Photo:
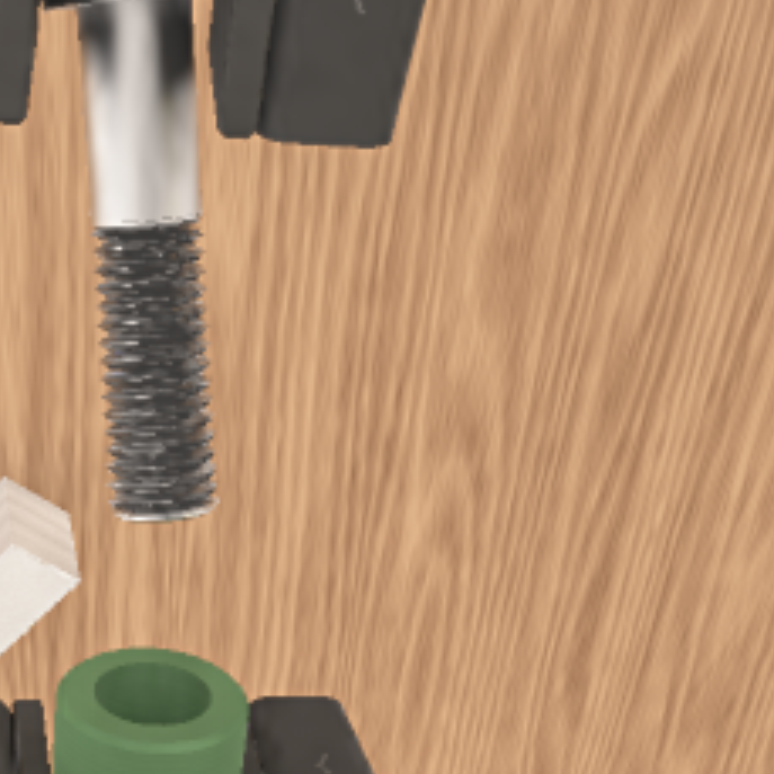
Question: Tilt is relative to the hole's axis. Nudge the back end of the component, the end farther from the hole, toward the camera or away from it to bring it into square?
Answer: Toward the camera
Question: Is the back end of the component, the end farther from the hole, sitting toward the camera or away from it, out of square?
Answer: Away from it
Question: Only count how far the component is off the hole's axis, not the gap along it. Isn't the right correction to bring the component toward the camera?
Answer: Yes
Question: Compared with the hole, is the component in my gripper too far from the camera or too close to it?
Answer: It's too far from the camera.
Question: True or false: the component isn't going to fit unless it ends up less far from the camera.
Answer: True
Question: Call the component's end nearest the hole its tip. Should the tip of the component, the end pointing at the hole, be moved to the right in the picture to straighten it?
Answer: No
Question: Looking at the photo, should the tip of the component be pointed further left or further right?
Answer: It should be pointed further left.
